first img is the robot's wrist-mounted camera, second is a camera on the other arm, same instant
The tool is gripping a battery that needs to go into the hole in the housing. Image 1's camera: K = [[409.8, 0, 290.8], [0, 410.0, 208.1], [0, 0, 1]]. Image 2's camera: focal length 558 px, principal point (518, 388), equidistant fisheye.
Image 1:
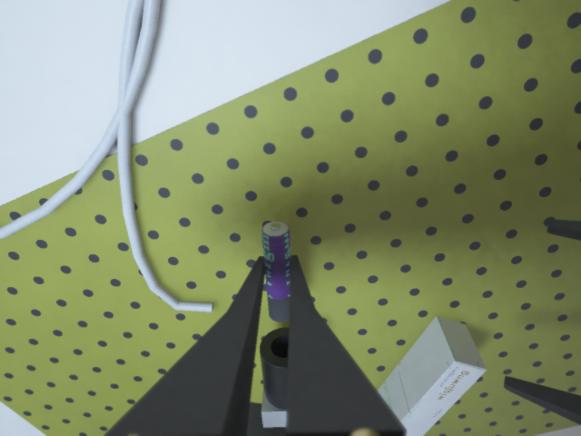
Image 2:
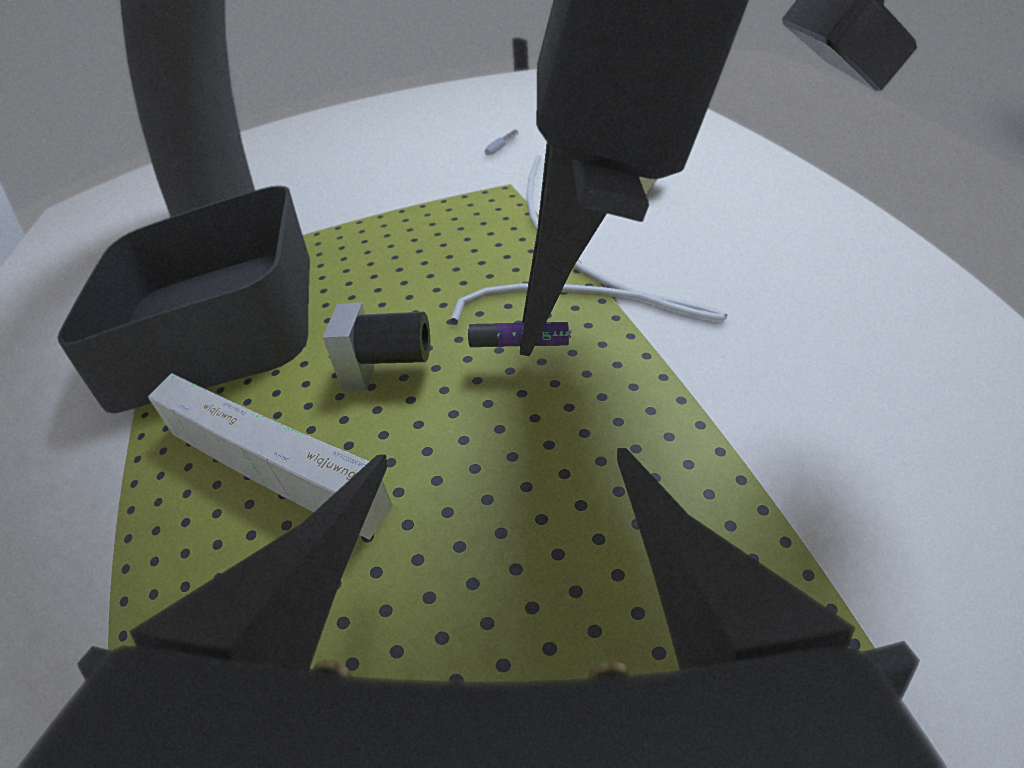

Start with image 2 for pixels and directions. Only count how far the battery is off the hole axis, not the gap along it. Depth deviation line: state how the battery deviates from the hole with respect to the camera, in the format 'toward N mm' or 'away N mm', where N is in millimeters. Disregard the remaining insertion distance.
away 0.8 mm

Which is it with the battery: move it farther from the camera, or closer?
Move it closer to the camera, 0.8 mm.

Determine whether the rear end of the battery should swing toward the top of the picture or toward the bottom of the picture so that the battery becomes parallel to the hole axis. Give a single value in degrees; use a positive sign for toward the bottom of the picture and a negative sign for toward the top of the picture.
0
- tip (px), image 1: (281, 313)
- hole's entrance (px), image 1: (284, 346)
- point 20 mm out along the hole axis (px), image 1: (282, 314)
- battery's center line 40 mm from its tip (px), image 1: (276, 237)
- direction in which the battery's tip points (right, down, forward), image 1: [0.03, 0.85, 0.52]
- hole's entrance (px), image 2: (425, 336)
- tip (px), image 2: (469, 335)
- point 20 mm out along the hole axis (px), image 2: (469, 335)
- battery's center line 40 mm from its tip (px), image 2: (559, 333)
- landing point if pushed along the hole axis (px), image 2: (425, 337)
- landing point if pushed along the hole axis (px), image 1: (283, 345)

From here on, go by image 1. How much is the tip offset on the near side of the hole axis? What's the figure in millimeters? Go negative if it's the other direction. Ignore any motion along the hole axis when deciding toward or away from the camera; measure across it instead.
-0.7
